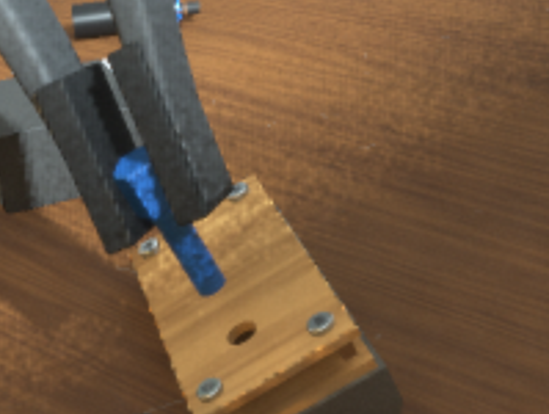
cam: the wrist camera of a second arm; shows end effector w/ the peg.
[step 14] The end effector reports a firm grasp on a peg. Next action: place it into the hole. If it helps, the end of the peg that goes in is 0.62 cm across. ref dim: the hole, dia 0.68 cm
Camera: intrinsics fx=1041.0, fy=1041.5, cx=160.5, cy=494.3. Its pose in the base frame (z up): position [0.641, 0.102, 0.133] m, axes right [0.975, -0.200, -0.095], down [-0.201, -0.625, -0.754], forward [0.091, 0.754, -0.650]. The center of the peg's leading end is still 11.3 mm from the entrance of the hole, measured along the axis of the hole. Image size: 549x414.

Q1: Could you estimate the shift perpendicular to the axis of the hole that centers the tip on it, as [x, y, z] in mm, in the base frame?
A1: [0.2, -3.2, 0.1]
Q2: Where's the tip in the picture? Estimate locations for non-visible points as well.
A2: (211, 285)
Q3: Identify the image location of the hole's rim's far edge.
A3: (236, 325)
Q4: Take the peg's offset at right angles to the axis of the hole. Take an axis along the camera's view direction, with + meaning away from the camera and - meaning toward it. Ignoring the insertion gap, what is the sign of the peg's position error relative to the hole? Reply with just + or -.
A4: +
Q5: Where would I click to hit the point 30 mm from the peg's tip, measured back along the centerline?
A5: (137, 166)
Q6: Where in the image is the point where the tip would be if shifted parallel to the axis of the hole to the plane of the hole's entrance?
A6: (236, 325)
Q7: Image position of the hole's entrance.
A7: (241, 333)
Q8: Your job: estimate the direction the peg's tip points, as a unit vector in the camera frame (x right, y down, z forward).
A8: [0.48, 0.60, 0.64]
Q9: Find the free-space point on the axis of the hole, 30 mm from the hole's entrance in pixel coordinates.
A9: (171, 220)
